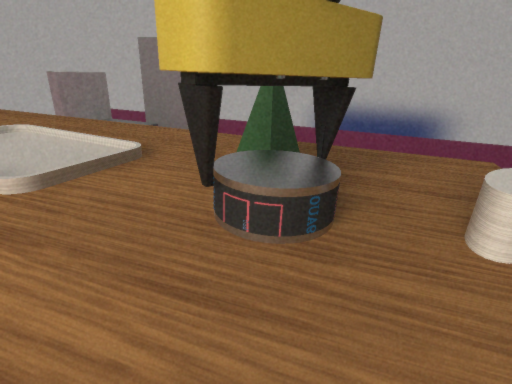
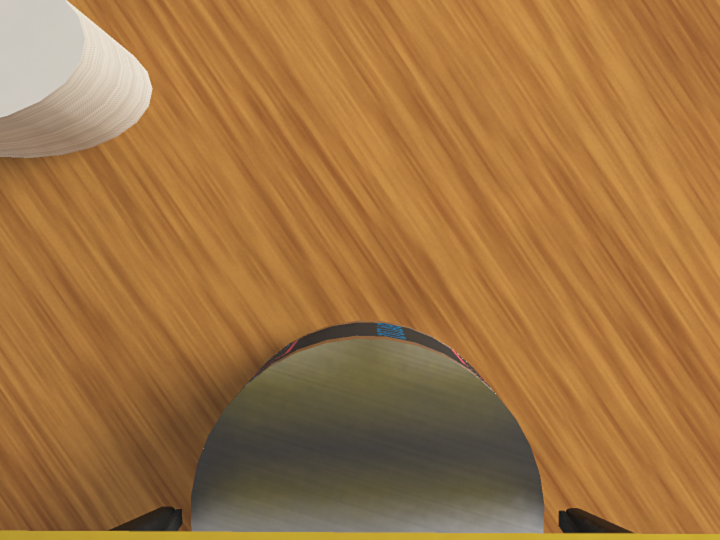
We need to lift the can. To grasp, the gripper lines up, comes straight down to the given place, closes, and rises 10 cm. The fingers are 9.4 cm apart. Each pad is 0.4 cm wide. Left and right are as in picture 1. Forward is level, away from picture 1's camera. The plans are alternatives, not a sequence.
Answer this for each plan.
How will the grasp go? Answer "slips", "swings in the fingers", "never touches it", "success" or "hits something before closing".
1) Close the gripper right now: success
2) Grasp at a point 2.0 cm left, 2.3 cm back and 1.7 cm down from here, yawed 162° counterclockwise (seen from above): hits something before closing
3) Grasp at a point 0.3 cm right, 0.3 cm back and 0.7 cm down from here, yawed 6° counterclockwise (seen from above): success
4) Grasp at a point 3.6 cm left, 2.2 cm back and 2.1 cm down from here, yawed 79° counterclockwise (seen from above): slips
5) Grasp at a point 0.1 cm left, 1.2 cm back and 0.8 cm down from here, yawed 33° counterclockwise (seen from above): hits something before closing
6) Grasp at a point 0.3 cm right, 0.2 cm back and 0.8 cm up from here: never touches it
